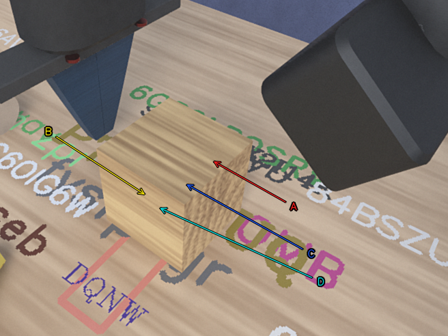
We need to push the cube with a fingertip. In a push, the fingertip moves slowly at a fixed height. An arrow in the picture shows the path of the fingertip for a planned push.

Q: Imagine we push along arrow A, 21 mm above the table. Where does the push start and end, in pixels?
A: From [285, 201] to [214, 161]

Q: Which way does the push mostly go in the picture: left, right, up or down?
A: left

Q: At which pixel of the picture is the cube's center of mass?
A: [175, 182]

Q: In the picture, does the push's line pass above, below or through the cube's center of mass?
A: Above it

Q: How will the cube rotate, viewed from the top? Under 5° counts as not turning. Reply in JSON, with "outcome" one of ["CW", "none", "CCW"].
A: {"outcome": "CCW"}
